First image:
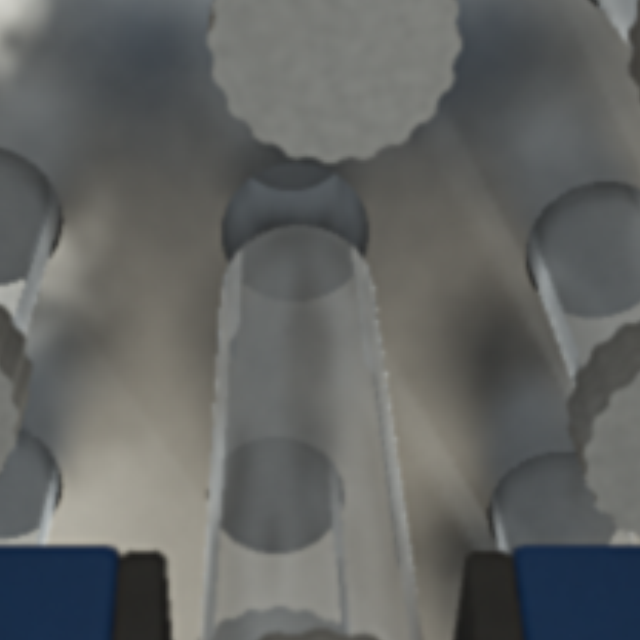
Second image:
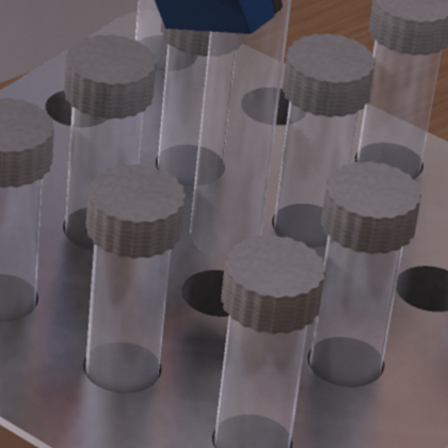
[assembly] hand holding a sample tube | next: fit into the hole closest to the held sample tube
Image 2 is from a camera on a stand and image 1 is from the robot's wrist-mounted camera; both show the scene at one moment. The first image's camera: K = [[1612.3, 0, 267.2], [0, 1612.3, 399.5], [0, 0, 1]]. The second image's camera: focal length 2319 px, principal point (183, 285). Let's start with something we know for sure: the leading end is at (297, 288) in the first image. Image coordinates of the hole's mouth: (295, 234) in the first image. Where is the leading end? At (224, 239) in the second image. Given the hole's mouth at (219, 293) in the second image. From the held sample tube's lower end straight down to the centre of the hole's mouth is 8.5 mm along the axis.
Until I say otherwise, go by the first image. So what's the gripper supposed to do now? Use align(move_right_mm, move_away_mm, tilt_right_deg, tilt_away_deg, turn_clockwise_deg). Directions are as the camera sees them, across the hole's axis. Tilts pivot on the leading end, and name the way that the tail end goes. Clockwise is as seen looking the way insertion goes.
align(0.0, 0.0, 0, 0, 0)
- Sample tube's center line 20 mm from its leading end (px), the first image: (303, 457)
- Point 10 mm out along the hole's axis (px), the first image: (297, 298)
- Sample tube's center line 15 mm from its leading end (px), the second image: (236, 139)
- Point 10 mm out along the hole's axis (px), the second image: (226, 229)
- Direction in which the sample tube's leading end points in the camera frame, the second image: [-0.08, 0.78, 0.62]
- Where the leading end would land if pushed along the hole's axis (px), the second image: (218, 292)
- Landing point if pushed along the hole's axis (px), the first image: (295, 234)
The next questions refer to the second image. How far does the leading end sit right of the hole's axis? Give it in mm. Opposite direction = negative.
0
